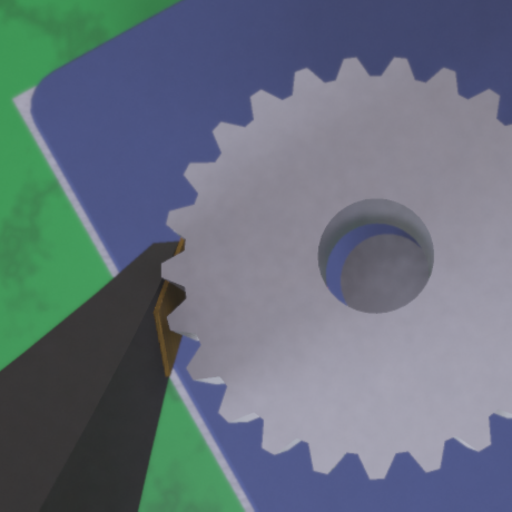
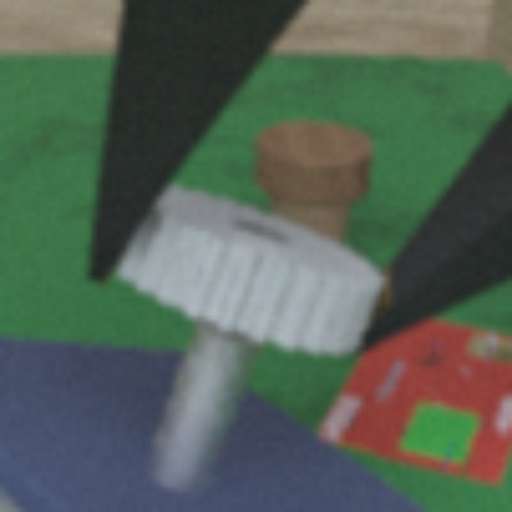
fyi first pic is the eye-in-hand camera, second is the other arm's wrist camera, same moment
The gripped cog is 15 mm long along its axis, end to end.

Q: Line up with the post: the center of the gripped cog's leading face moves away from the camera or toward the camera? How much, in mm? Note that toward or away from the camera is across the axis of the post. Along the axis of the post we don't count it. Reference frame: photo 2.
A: away, 0.4 mm
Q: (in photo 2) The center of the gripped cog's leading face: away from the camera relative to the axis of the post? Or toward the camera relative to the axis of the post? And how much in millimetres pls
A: toward, 0.4 mm
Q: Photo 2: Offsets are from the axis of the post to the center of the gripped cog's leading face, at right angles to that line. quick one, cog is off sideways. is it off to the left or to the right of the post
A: to the left
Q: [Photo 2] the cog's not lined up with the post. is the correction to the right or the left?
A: to the right
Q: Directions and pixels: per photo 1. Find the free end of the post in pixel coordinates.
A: (387, 280)
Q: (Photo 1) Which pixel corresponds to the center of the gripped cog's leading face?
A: (377, 273)
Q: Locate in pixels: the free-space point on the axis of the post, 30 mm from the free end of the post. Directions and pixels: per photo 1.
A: (387, 242)
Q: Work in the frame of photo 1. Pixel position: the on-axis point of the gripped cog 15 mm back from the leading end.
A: (376, 255)
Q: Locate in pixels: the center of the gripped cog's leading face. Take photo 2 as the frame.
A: (235, 299)
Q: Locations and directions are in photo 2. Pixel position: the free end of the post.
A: (230, 331)
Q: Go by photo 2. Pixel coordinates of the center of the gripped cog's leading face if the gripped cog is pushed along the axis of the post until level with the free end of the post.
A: (224, 329)
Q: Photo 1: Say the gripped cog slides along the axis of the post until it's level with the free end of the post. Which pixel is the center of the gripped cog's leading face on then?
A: (377, 280)
